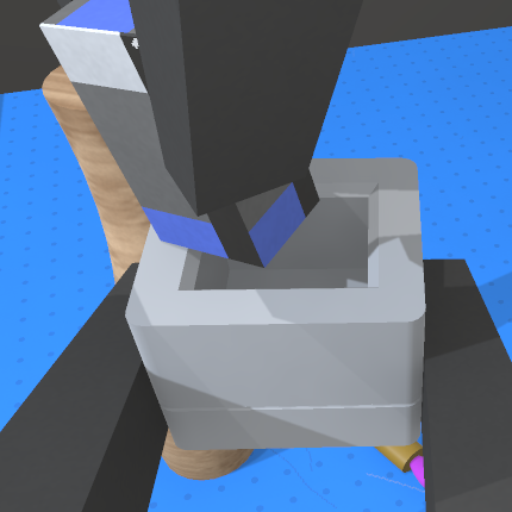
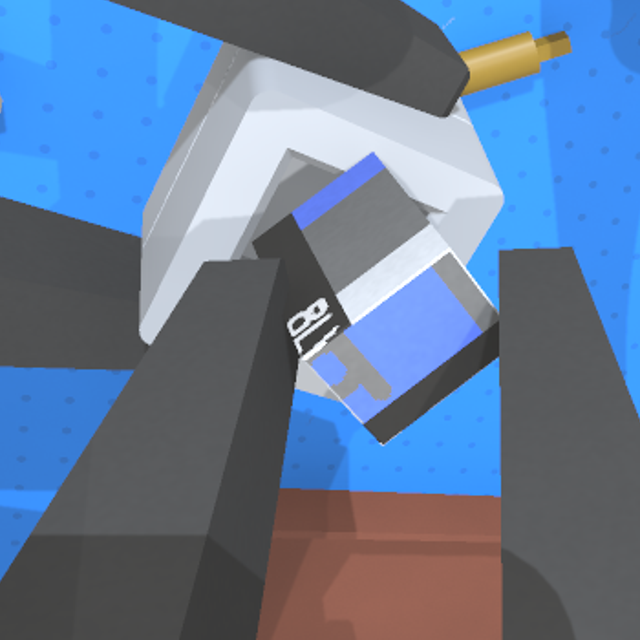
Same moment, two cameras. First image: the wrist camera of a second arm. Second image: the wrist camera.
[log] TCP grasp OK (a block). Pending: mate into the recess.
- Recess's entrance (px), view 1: [285, 232]
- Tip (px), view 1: [240, 221]
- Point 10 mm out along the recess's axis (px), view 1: [275, 161]
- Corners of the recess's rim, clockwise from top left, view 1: [211, 190], [368, 189], [367, 279], [191, 282]
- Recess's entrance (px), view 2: [323, 265]
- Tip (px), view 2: [346, 237]
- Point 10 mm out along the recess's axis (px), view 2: [334, 320]
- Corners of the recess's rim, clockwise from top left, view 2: [293, 162], [431, 218], [350, 356], [215, 312]
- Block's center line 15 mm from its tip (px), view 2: [382, 296]
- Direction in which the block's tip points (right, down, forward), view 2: [-0.39, -0.43, 0.81]
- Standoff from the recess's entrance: 2 mm
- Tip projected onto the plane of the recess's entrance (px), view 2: [343, 228]
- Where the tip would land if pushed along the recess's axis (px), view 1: [243, 233]
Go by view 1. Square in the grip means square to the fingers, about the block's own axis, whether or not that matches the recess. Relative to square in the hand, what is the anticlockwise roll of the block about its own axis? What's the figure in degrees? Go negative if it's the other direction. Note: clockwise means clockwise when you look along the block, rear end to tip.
30
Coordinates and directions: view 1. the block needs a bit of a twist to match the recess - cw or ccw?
ccw
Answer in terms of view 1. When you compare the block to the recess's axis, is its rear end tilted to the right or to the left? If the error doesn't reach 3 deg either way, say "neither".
Left
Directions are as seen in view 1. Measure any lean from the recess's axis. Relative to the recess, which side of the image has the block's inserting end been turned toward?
Right
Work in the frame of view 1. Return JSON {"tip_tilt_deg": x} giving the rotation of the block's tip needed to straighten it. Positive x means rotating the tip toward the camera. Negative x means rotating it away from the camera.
{"tip_tilt_deg": -3}
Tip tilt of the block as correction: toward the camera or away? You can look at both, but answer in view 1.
As correction, the tip should be tilted 3° away from the camera.
